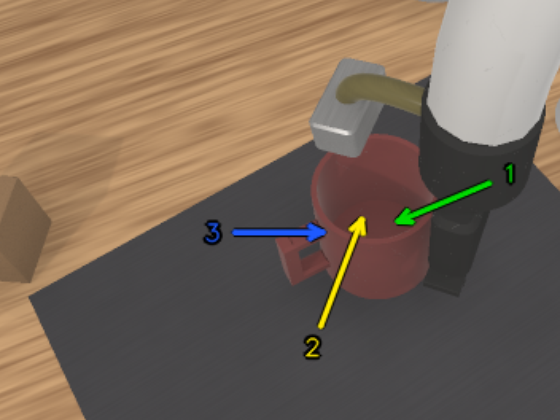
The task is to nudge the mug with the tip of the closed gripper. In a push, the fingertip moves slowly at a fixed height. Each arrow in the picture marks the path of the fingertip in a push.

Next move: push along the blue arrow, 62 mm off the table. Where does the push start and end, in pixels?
From (234, 232) to (322, 232)

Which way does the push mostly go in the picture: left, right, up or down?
right

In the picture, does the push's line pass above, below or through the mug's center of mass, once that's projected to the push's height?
Below it

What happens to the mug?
It slides, and turns counterclockwise by about 15° (seen from above).
